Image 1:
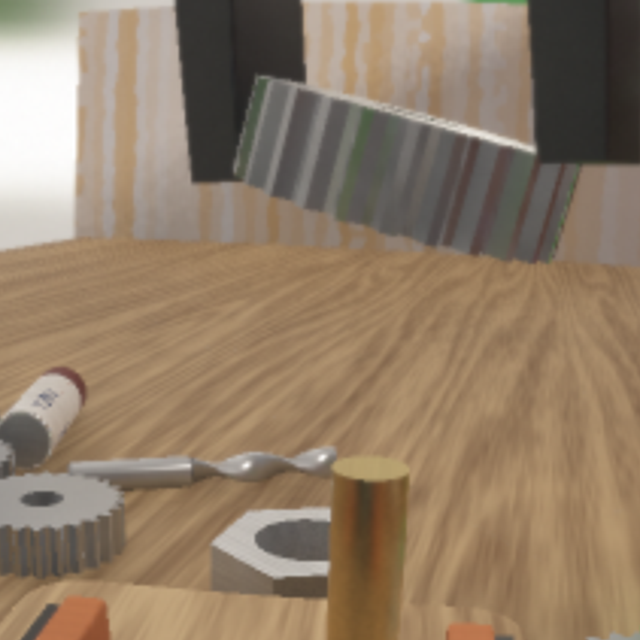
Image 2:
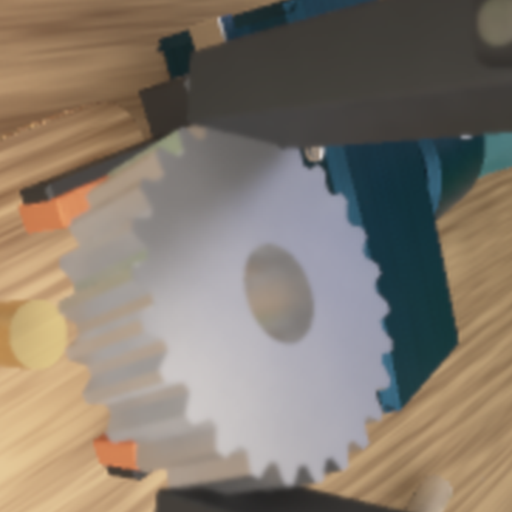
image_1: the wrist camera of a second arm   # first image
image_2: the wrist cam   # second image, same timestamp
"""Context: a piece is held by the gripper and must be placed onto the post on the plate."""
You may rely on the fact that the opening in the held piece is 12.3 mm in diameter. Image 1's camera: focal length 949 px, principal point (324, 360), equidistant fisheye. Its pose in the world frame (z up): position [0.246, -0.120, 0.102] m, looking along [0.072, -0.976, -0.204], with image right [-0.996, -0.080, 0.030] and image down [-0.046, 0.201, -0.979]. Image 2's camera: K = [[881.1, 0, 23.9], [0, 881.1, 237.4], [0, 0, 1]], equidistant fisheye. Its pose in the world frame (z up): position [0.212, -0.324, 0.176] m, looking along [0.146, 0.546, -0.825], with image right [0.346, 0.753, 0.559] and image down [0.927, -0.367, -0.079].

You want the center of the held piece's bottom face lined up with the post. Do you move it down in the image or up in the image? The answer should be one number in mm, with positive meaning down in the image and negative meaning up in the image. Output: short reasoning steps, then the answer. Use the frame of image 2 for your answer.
Leading end at (203, 321), post at (38, 334)
Gap along the axis ≈ 37.0 mm
Pushed straight on, it lands at (38, 322)
Its miss has a component of 12.1 px up in the image
Scale that way ≈ 6.19 px/mm
Offset = 12.1 / 6.19 = 2.0 mm
Answer: 2.0

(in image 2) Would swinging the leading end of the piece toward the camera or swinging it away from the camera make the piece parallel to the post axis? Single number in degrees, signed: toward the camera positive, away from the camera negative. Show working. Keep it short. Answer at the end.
Leading end at (203, 321)
10 mm back along its center line: (259, 300)
If it were straight, that would be at (262, 320)
The difference has a component of 1.2 px toward the camera
At about 5.35 px/mm, that's 1.2 / 5.35 = 0.2 mm
Its back end leans asin(0.2 / 10) = 1° that way, so its leading end points away from the camera
Answer: 1
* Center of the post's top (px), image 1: (370, 467)
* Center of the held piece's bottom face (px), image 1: (394, 210)
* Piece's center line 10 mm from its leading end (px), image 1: (413, 140)
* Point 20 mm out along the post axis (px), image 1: (376, 331)
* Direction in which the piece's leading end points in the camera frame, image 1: [-0.25, 0.92, 0.29]
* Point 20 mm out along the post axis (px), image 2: (118, 335)
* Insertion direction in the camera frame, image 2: [-0.56, 0.08, 0.83]
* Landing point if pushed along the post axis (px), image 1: (383, 470)

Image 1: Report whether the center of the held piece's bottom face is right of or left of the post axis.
Right

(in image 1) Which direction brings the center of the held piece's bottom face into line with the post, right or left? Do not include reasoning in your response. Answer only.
Left

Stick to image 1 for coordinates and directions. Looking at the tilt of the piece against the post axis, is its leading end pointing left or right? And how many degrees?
Left, 13°

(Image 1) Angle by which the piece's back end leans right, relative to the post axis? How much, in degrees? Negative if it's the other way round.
13

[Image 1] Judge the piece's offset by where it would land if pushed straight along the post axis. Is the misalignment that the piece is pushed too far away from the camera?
No

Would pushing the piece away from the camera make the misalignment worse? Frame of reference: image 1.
No
